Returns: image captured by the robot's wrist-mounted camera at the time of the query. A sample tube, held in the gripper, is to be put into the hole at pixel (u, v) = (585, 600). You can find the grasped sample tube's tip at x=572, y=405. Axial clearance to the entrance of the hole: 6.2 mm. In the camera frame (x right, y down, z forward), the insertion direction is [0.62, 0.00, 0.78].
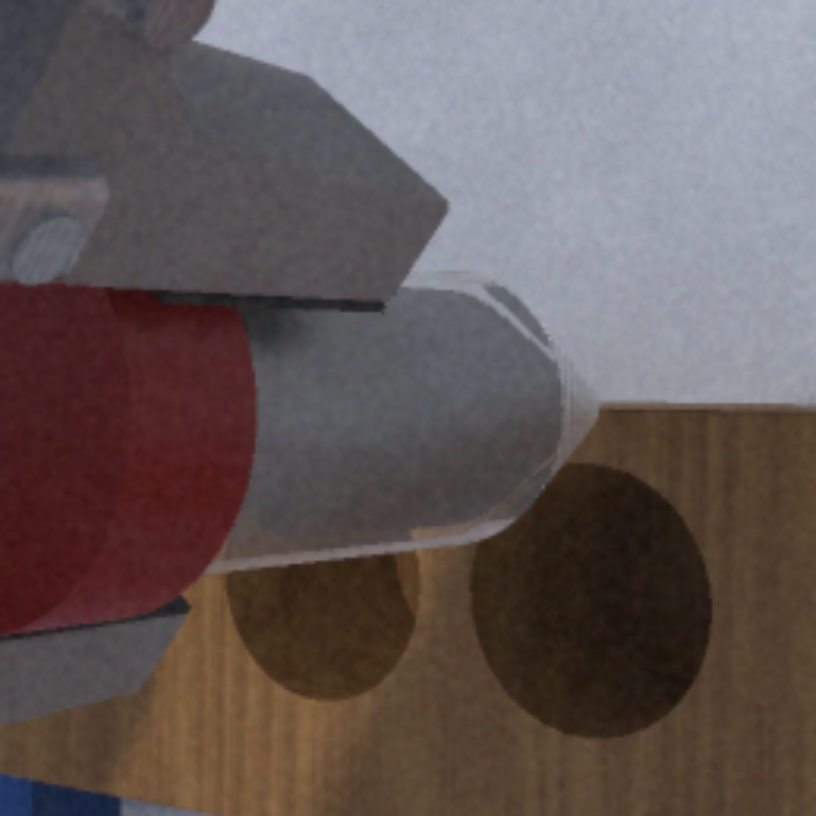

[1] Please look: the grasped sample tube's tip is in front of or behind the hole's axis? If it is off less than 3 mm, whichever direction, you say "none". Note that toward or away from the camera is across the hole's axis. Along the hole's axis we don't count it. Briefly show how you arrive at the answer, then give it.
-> Tip at x=572, y=405, hole at x=585, y=600
Gap along the axis ≈ 6.2 mm
Pushed straight in, it lands at x=603, y=405
Its miss has a component of 40.2 px toward the viewer
Scale that way ≈ 8.76 px/mm
Offset = 40.2 / 8.76 = 4.6 mm
=> in front

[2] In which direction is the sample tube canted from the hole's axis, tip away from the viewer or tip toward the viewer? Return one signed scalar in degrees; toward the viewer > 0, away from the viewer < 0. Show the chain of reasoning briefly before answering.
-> If it were straight, the sample tube would be seen about 30° from end-on
It's seen about 31° from end-on
Its back end leans 31 - 30 = 1° away from the viewer, so its tip points toward the viewer
=> 1

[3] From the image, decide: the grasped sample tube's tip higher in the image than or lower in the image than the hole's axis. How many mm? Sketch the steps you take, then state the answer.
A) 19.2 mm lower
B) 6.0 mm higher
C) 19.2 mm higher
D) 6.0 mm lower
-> Tip at x=572, y=405, hole at x=585, y=600
Gap along the axis ≈ 6.2 mm
Pushed straight in, it lands at x=603, y=405
Its miss has a component of 192.5 px toward the top of the picture
Scale that way ≈ 10.03 px/mm
Offset = 192.5 / 10.03 = 19.2 mm
=> C

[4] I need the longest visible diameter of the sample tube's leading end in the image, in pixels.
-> 62 px

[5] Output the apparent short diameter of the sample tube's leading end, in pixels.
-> 54 px

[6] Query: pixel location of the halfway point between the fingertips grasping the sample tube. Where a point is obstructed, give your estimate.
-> x=217, y=394

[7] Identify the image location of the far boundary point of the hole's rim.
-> x=471, y=608

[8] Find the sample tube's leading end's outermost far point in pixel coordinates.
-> x=545, y=409

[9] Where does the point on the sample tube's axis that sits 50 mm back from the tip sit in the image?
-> x=235, y=409

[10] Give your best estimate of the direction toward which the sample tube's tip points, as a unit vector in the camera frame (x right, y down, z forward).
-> [0.63, 0.01, 0.78]
